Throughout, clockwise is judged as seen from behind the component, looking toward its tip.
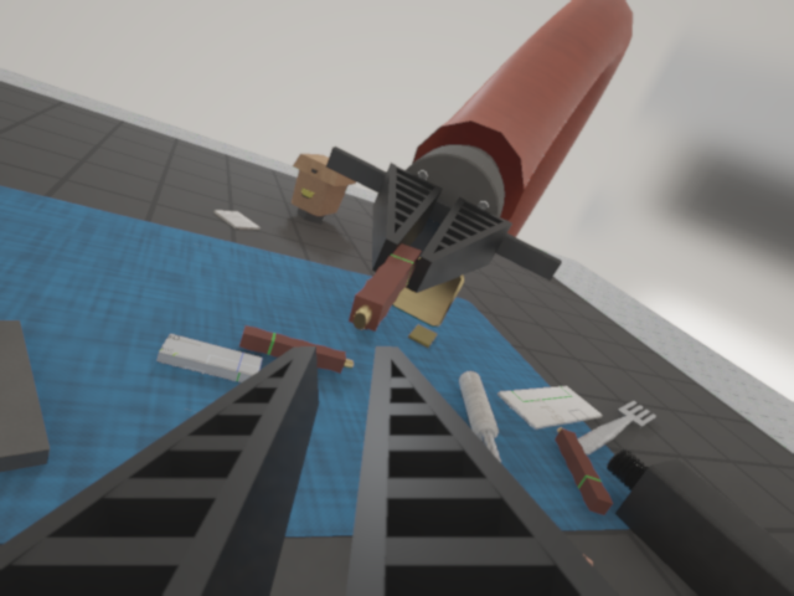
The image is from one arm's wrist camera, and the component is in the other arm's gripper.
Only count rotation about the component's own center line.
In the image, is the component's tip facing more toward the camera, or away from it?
toward
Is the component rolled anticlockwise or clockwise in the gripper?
clockwise
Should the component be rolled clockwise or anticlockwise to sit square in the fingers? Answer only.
anticlockwise
